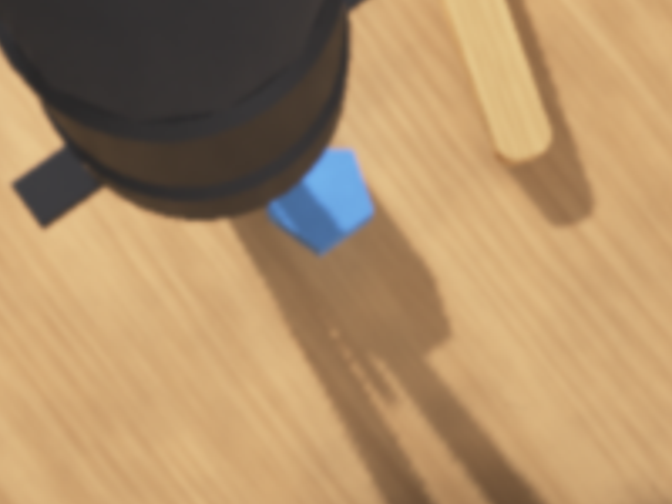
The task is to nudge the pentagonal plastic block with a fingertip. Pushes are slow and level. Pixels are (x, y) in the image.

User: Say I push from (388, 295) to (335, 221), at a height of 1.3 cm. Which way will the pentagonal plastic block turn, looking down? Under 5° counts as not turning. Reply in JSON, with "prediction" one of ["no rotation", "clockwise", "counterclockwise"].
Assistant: {"prediction": "no rotation"}
